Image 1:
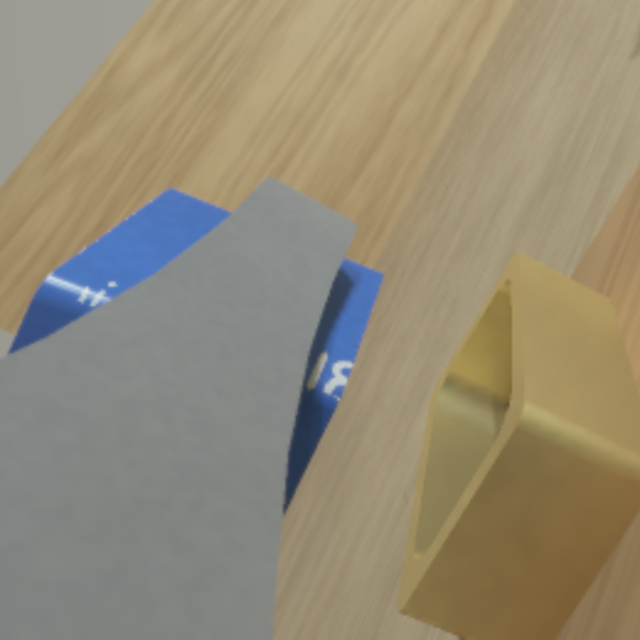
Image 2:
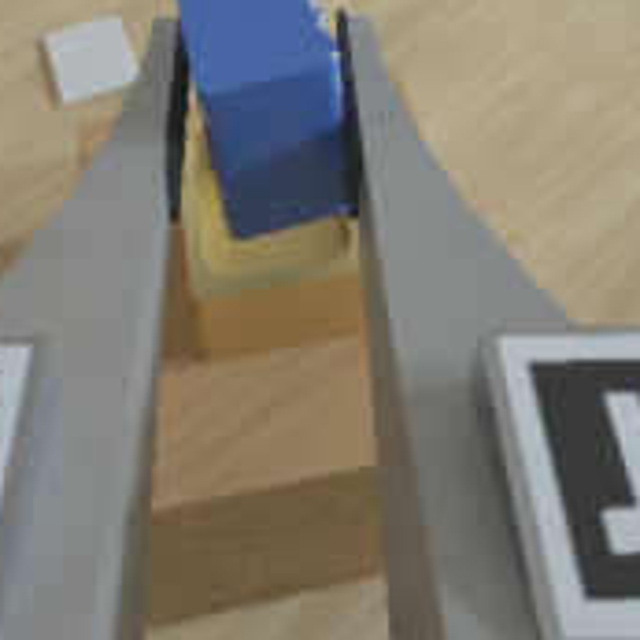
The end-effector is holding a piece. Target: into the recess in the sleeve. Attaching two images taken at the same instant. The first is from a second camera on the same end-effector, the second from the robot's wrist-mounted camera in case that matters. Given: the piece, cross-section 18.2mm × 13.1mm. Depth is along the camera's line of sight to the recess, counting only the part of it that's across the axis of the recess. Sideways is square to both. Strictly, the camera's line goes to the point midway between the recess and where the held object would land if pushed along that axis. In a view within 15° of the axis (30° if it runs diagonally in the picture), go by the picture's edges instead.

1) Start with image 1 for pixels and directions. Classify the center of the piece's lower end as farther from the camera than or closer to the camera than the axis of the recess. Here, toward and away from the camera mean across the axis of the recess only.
Closer

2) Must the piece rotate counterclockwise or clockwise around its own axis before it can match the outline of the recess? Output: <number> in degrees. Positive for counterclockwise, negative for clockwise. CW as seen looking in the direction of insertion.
-2

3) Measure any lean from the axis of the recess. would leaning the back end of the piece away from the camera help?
no

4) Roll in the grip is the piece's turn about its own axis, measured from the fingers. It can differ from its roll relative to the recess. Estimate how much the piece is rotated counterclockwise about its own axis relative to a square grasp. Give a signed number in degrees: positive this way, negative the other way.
12

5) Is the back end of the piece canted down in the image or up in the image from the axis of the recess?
Down

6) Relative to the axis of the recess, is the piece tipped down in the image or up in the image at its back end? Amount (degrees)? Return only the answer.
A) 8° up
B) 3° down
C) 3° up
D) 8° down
B

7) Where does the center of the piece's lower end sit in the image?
(336, 387)

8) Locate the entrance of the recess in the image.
(468, 399)

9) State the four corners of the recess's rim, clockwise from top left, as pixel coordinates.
(510, 268), (512, 413), (408, 580), (437, 389)

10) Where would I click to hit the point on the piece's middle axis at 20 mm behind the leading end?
(101, 299)

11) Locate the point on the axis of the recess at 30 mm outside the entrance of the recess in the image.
(174, 262)

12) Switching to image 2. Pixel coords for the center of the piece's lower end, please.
(273, 156)

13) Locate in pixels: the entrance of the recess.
(266, 187)

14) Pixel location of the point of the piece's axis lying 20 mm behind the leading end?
(250, 19)

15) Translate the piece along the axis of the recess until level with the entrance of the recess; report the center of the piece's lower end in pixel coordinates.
(277, 228)

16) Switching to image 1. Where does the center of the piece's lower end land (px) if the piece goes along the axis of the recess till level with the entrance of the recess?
(465, 445)

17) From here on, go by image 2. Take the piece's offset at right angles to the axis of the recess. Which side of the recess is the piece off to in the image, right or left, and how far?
Right, 0.9 mm

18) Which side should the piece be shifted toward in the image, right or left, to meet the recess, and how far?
Left, 0.9 mm

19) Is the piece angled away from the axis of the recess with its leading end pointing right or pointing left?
Right

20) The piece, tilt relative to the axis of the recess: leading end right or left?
Right
